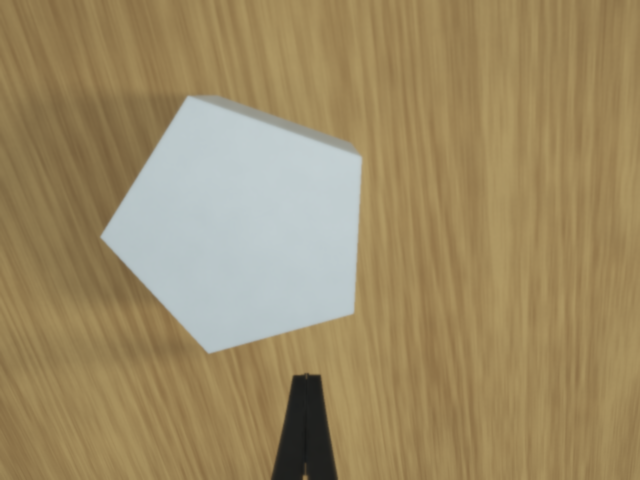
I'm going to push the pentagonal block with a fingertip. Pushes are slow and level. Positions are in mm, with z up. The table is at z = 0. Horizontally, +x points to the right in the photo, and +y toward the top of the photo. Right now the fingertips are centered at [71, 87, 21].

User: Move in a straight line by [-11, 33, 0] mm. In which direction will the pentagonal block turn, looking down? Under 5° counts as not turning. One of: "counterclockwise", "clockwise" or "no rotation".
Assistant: no rotation

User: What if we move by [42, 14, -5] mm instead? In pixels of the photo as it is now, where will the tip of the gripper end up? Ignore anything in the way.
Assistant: [434, 334]

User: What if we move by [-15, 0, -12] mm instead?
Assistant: [266, 359]

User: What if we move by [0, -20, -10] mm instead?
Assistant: [308, 409]

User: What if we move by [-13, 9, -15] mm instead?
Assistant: [270, 332]

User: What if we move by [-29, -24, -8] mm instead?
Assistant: [227, 423]

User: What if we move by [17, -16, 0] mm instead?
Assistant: [358, 418]
